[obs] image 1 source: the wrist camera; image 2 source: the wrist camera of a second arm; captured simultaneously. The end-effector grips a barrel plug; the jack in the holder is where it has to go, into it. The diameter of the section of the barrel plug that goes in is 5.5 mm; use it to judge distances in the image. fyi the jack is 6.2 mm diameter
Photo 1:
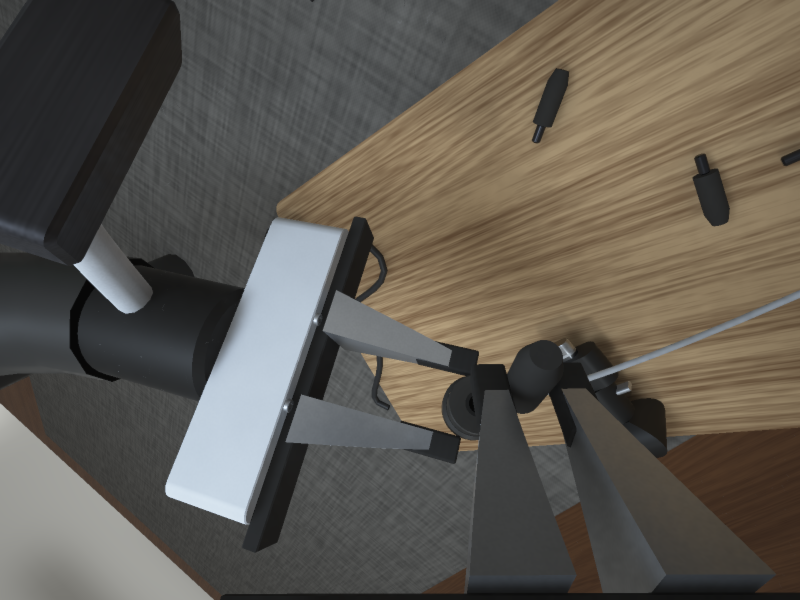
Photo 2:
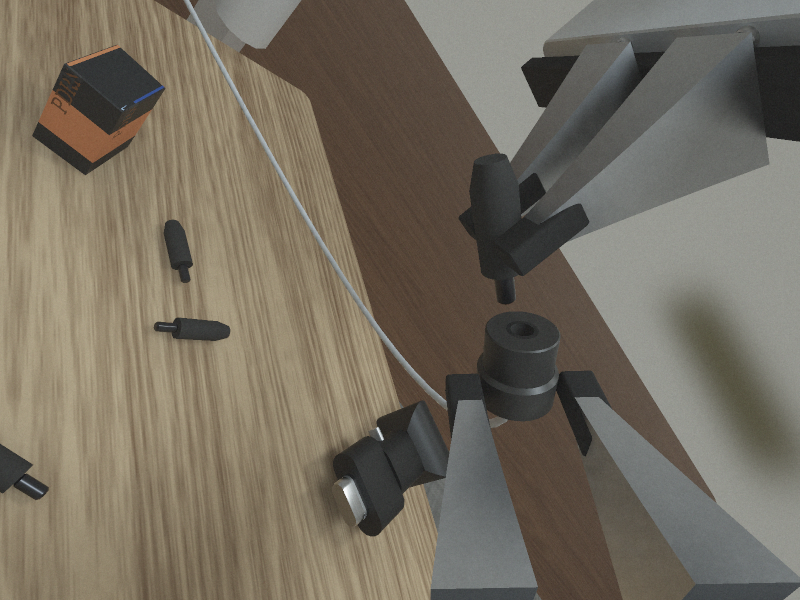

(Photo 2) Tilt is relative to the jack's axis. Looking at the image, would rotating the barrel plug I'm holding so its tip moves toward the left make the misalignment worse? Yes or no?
No
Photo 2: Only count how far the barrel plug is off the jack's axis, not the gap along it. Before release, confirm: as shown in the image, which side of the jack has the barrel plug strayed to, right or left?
Left
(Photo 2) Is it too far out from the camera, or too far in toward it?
Too far out from the camera, 9 mm.
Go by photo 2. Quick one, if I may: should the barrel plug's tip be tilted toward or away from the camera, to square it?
Toward
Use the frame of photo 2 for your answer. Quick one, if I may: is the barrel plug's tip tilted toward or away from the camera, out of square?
Away
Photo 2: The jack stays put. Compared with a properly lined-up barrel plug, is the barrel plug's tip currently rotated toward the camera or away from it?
The tip is rotated 5° away from the camera.
